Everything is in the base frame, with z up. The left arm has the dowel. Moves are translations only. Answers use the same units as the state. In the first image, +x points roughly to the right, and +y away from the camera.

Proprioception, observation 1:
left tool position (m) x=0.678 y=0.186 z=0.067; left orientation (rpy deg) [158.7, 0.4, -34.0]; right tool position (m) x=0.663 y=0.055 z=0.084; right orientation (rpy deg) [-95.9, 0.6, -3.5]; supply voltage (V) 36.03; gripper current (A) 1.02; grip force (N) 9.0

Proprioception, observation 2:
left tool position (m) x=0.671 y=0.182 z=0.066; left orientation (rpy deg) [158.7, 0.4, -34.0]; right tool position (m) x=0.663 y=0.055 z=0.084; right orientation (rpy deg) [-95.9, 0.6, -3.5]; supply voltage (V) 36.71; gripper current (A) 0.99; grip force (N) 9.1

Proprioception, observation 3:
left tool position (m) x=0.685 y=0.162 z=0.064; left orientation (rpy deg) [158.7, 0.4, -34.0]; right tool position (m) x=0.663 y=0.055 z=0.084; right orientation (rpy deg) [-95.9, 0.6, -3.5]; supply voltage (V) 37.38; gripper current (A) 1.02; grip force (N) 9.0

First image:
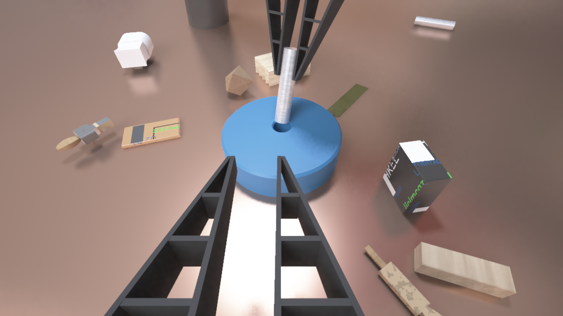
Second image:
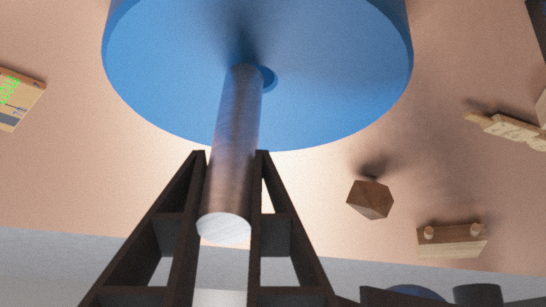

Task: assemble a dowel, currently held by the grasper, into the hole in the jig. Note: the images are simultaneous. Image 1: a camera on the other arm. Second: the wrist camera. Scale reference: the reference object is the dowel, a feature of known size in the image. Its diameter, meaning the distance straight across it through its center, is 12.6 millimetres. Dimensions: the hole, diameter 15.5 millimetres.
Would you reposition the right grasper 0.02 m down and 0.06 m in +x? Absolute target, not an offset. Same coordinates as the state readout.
x=0.723 y=0.055 z=0.064
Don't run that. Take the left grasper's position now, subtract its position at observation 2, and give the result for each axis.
x=0.014 y=-0.020 z=-0.002
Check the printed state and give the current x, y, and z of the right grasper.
x=0.663 y=0.055 z=0.084
